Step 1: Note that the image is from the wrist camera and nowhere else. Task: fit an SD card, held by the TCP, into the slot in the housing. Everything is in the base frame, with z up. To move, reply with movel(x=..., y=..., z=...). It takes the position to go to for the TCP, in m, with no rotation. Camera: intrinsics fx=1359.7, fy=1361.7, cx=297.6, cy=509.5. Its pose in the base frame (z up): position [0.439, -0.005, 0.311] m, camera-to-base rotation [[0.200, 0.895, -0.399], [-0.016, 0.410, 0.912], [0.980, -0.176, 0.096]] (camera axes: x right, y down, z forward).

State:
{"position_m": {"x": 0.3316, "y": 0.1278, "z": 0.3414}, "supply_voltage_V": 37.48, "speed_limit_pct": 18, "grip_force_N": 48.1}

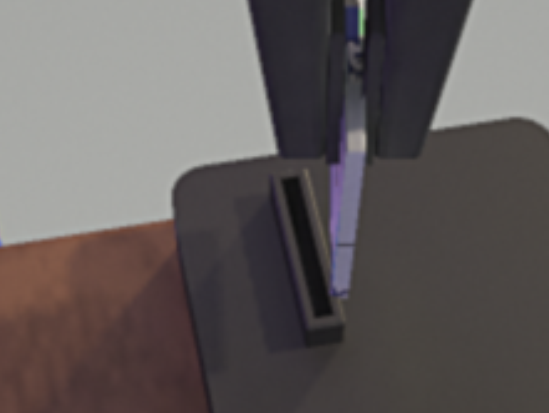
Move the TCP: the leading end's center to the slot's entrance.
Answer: movel(x=0.3278, y=0.1378, z=0.3379)
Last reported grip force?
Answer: 48.1 N
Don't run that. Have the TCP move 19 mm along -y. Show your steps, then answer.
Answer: Now at {"x": 0.3316, "y": 0.1278, "z": 0.3414}
Move by {"x": 0.0000, "y": -0.0190, "z": 0.0000}
x: 0.3316 + 0.0000 = 0.3316
y: 0.1278 - 0.0190 = 0.1088
z: 0.3414 + 0.0000 = 0.3414
Answer: movel(x=0.3316, y=0.1088, z=0.3414)
